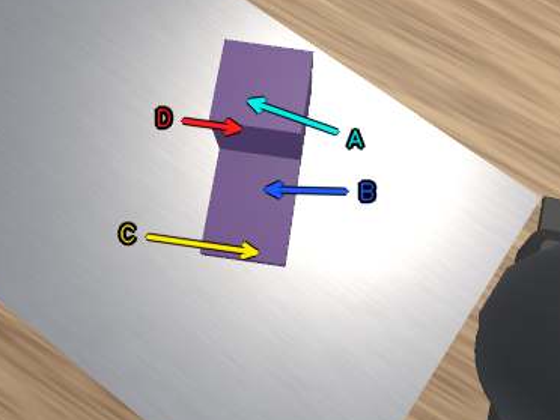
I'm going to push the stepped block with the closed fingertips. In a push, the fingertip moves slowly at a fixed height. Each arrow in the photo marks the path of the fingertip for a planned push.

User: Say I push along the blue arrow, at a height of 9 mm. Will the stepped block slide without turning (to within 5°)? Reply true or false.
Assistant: false

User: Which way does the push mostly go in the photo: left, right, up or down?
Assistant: left
